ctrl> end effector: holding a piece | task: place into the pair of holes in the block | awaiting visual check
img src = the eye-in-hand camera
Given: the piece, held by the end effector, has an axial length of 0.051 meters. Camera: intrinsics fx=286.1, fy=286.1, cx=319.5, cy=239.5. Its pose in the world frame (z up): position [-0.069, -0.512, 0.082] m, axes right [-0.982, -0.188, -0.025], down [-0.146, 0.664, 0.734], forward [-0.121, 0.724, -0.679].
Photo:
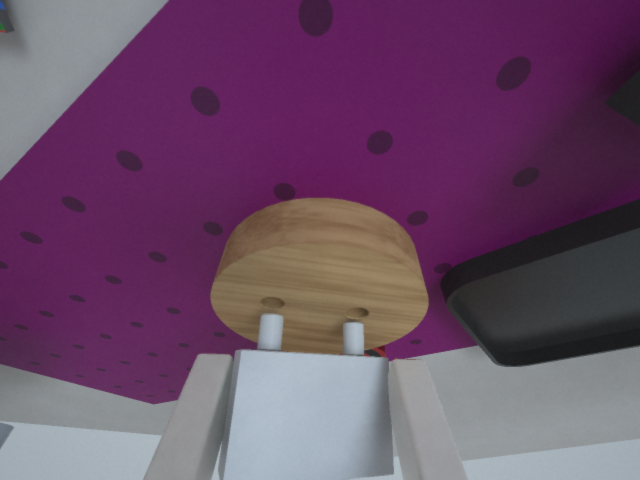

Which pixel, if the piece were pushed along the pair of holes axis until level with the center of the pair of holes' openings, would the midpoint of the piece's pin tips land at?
x=315, y=311
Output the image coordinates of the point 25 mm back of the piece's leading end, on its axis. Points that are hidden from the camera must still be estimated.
x=311, y=387
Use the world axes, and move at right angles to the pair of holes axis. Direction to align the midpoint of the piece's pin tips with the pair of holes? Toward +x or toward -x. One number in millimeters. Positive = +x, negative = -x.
0.2
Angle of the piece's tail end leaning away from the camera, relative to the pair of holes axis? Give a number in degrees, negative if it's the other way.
19.7
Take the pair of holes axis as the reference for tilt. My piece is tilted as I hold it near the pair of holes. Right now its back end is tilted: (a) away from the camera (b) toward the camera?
a
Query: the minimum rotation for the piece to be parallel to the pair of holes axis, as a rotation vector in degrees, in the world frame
[19, 3, 0]
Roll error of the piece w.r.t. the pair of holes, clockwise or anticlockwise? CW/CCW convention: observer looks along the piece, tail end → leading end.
clockwise
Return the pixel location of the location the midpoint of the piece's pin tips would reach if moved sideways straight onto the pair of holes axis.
x=315, y=316
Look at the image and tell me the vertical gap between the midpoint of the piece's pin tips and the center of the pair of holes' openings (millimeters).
3.4
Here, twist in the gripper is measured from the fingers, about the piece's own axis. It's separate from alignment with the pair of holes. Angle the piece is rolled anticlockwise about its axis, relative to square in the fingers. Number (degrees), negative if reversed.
-20.4
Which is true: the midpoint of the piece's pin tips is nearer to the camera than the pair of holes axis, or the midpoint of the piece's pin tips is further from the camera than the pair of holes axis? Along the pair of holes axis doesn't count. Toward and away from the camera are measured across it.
further
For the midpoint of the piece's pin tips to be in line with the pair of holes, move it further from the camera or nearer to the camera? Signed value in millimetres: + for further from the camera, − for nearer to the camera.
-2.6
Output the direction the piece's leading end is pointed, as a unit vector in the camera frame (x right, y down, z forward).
[0.04, -0.92, 0.39]
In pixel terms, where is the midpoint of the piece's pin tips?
x=314, y=319
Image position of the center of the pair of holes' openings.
x=315, y=308
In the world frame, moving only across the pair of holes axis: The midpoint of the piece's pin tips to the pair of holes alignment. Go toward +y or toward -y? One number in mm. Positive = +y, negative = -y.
-2.6
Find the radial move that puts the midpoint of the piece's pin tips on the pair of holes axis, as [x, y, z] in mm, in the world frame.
[0.2, -2.6, 0.0]
